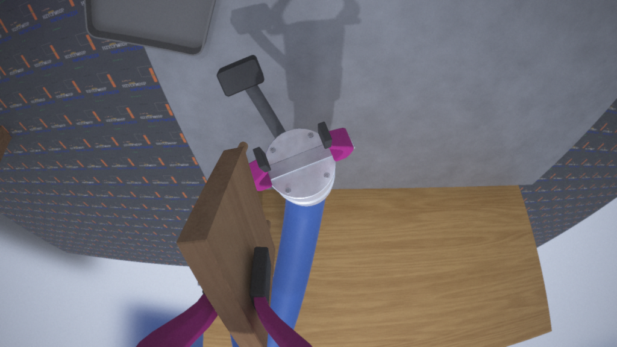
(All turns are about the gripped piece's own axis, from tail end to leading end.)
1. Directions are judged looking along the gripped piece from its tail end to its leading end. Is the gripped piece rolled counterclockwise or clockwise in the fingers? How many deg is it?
counterclockwise, 10°

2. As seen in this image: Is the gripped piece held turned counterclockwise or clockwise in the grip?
counterclockwise
